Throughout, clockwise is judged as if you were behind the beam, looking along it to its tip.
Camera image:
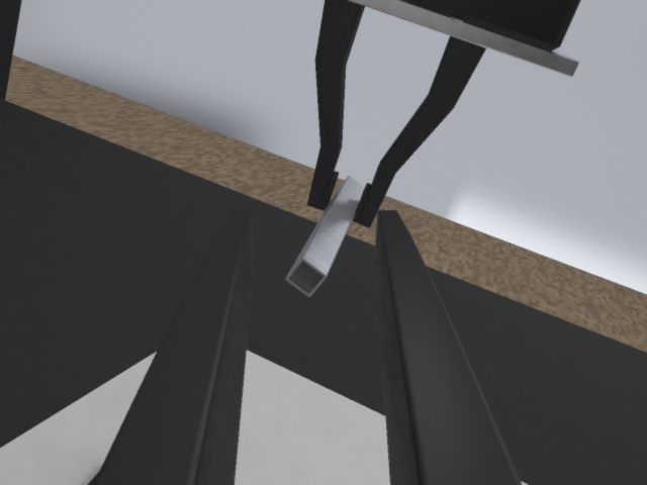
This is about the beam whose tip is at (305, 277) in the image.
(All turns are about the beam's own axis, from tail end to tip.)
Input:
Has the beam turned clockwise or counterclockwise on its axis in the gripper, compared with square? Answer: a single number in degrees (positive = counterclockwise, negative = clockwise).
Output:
+18
